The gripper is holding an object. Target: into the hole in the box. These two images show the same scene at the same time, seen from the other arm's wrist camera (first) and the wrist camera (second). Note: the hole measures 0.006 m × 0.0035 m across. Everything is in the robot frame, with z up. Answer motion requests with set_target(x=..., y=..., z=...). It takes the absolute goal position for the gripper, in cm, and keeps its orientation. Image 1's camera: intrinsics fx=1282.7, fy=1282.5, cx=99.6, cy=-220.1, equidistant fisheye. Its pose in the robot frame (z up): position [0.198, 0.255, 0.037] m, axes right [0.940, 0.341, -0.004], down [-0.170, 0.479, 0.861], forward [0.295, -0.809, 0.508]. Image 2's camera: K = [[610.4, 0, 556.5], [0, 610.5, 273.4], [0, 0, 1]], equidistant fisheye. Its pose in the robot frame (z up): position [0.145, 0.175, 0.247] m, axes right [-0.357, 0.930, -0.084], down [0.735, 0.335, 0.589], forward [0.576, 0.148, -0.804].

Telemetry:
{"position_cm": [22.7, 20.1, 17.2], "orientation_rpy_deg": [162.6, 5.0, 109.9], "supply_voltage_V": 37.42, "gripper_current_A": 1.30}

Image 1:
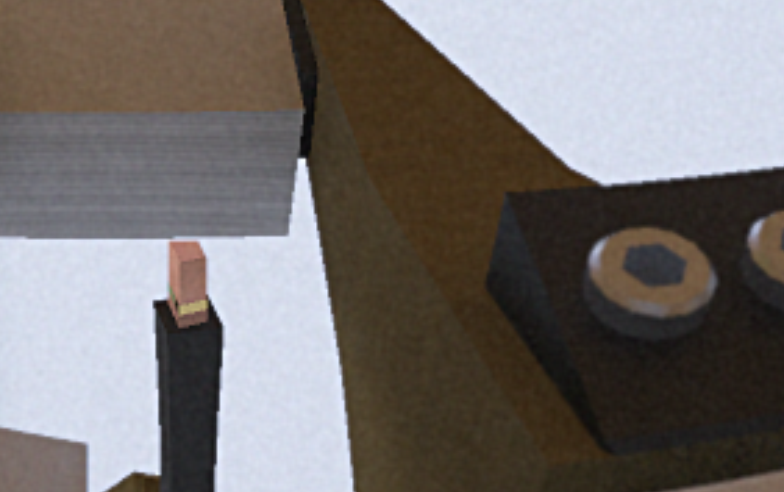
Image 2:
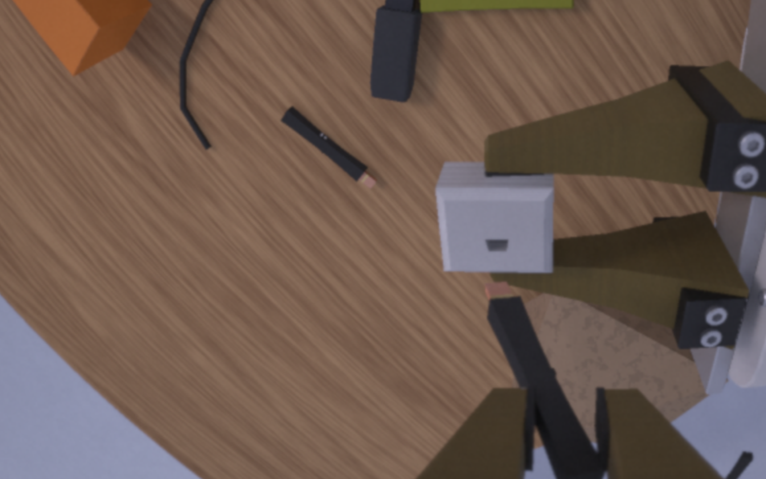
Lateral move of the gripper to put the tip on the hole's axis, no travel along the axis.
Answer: set_target(x=22.5, y=20.0, z=17.2)
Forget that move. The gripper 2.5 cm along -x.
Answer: set_target(x=20.2, y=20.1, z=17.2)
